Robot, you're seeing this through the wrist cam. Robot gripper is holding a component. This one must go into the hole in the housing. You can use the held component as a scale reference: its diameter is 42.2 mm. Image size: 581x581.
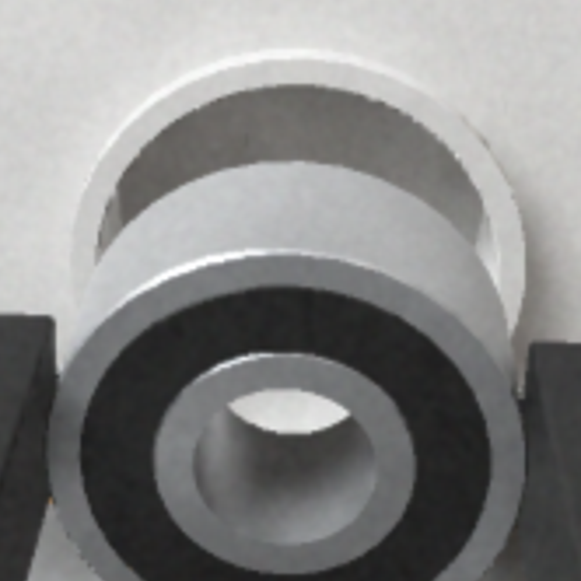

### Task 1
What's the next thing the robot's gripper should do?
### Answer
It's lined up and straight, so guide it straight in.
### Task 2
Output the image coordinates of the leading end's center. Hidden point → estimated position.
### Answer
[292, 362]
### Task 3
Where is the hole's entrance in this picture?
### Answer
[297, 275]
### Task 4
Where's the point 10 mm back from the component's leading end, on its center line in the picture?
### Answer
[288, 417]
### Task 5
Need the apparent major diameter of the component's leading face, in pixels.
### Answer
434
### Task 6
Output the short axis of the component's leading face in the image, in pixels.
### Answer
376
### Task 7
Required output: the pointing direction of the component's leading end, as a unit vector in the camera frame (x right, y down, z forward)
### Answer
[0.04, -0.46, 0.89]
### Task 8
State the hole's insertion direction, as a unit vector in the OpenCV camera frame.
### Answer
[0.03, -0.46, 0.89]
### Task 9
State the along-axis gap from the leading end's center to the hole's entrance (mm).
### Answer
19.2
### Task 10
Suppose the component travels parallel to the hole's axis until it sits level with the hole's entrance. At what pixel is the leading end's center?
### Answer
[296, 273]
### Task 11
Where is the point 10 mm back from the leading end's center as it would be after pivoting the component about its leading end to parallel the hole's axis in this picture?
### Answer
[289, 417]
